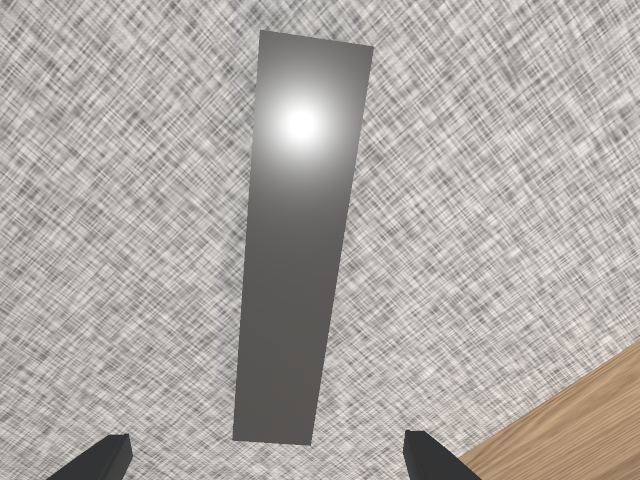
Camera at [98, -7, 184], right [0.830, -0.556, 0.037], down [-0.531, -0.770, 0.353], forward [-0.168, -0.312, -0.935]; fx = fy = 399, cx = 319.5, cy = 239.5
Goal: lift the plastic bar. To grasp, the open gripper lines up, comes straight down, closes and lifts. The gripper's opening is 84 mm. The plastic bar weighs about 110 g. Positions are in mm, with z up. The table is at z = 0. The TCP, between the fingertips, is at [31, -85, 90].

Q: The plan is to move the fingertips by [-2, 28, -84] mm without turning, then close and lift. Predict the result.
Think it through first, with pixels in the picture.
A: Open fingertips: [157, 265] and [331, 266]
Their height above the table: 6 mm
Way in: a finger hits the plastic bar at [335, 263].
Answer: A finger hits the plastic bar on the way in.

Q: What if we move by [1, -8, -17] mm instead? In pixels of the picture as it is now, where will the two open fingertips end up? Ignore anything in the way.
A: [169, 416] and [405, 413]
